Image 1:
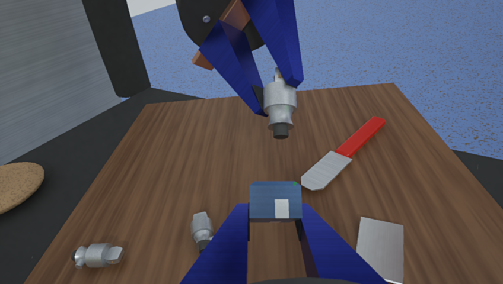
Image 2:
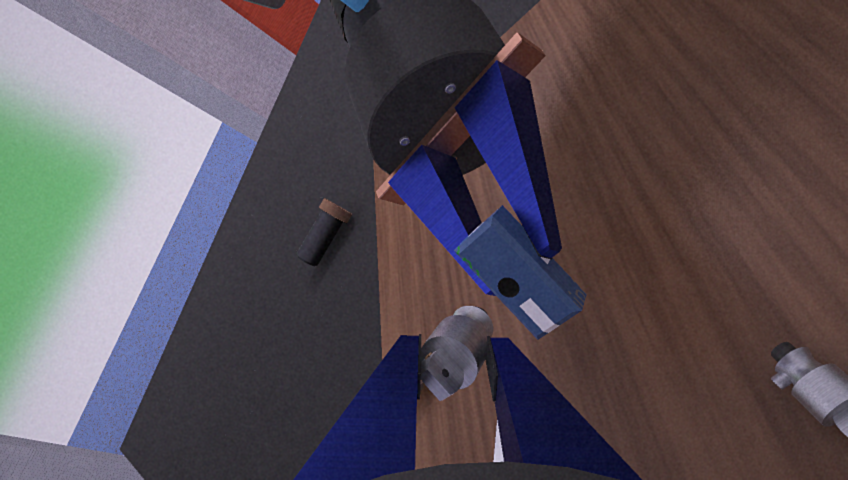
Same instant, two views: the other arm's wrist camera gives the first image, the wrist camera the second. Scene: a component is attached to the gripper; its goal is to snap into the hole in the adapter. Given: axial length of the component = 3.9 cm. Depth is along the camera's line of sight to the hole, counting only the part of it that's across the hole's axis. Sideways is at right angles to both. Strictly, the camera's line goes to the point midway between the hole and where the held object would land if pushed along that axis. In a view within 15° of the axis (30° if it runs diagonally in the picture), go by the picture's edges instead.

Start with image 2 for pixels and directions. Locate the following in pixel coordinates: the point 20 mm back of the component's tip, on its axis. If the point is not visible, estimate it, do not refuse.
x=457, y=348
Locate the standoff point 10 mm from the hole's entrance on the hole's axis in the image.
x=501, y=299
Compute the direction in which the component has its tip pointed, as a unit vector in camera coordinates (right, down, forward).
[0.39, -0.35, 0.85]
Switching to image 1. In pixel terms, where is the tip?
x=281, y=137
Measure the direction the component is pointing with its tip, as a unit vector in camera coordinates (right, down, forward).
[0.00, 0.96, -0.30]
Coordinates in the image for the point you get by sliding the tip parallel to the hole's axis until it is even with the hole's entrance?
x=282, y=187
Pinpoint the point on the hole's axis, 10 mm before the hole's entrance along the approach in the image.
x=277, y=169
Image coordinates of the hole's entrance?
x=278, y=188
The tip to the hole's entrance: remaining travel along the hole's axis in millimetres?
27 mm
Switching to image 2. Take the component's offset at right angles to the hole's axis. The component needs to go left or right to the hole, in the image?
Right
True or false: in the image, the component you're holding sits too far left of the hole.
True
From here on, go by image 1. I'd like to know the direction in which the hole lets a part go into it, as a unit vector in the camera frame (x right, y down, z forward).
[0.00, 0.96, -0.30]
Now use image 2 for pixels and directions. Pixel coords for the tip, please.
x=477, y=317
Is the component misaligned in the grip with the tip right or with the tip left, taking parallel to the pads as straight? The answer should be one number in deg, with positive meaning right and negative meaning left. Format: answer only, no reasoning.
23
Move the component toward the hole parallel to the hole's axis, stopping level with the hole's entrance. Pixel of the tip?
x=499, y=283
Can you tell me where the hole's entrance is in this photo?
x=508, y=287
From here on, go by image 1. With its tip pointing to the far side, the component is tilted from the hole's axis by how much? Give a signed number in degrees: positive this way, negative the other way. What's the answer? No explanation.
0
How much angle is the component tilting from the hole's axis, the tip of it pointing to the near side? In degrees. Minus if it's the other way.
0
